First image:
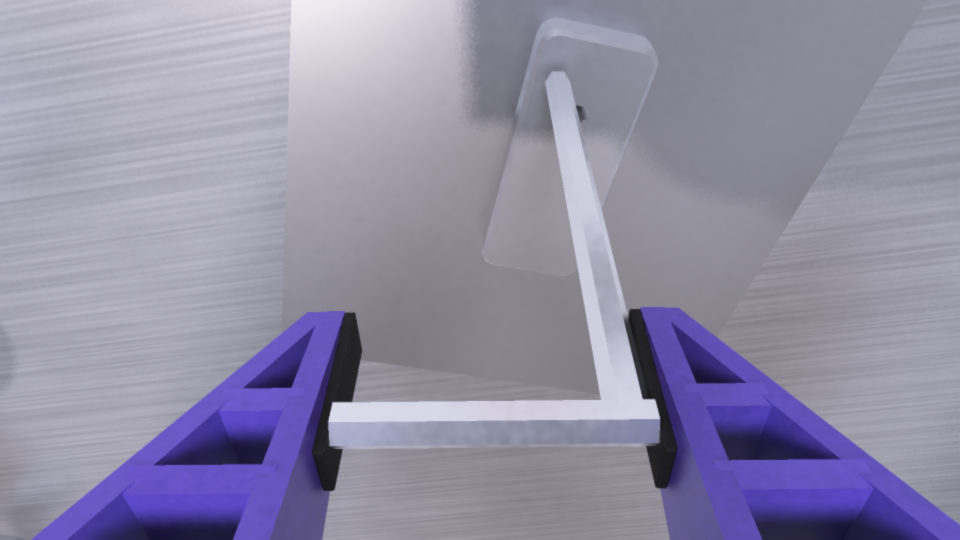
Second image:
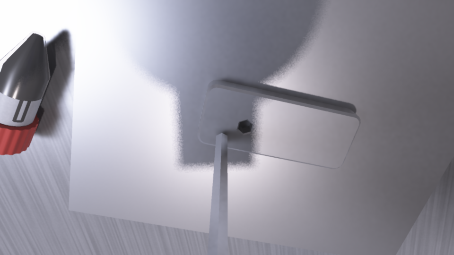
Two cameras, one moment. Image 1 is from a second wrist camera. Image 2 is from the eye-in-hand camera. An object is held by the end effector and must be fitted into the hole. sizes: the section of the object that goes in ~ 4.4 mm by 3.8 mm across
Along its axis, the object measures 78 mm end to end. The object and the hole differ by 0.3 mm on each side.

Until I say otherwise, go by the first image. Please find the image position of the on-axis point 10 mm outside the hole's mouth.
(577, 144)
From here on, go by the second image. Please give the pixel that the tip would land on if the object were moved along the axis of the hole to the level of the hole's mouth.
(221, 136)
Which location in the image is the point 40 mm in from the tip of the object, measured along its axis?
(219, 216)
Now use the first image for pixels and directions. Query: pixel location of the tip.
(557, 81)
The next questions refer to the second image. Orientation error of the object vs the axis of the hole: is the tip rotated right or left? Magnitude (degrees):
Right, 1.4 degrees
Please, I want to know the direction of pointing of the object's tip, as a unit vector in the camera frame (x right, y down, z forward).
[0.00, -0.40, 0.92]
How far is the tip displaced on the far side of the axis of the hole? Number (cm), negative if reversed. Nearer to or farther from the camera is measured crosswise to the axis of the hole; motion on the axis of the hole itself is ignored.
0.2
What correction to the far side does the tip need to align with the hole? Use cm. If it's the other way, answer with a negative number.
-0.2
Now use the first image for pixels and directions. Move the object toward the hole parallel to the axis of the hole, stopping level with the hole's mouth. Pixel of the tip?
(556, 77)
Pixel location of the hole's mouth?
(571, 117)
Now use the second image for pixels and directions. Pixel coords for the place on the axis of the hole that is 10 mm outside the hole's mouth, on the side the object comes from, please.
(247, 140)
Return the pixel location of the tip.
(221, 138)
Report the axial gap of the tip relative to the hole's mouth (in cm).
0.2 cm
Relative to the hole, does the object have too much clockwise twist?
No.
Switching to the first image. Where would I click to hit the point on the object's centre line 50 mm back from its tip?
(593, 250)
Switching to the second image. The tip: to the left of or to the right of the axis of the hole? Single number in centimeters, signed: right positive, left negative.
-0.8
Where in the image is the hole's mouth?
(245, 127)
